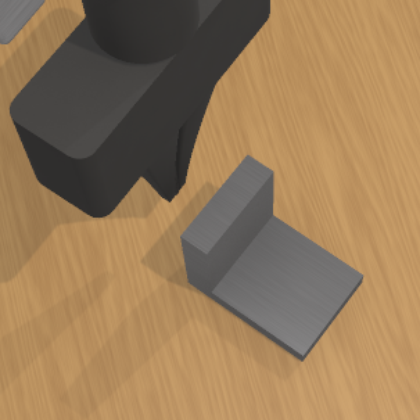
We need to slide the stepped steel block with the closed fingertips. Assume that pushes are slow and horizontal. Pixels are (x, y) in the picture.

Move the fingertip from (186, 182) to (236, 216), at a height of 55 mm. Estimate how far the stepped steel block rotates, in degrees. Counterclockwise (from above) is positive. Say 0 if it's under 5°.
0

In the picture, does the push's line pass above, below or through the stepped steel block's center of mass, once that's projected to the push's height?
Through it

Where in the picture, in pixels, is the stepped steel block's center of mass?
(251, 251)
